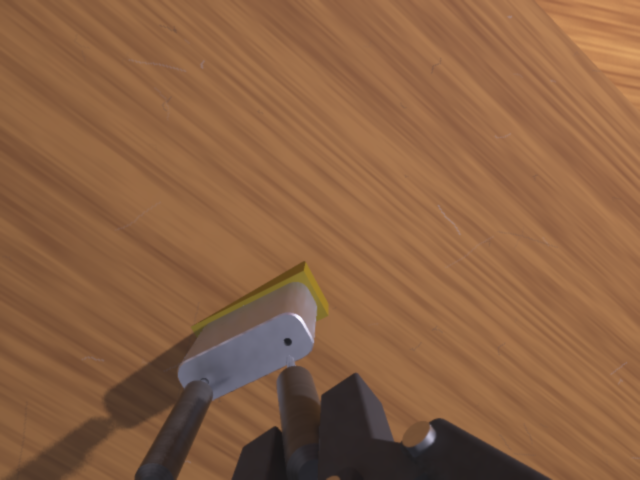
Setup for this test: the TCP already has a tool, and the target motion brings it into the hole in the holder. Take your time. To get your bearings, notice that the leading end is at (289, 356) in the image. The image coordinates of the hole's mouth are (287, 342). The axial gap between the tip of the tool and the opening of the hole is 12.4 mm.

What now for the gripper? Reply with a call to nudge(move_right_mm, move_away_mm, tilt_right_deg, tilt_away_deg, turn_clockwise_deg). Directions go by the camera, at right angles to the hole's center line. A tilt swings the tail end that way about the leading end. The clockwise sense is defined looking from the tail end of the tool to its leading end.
nudge(-1.4, 1.1, -7, 8, 0)
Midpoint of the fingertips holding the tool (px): (311, 427)
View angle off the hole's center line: 24°
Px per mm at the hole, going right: 3.0
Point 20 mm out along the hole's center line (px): (281, 369)
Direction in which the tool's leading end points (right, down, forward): [-0.13, -0.10, 0.99]
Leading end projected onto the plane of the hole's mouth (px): (292, 339)
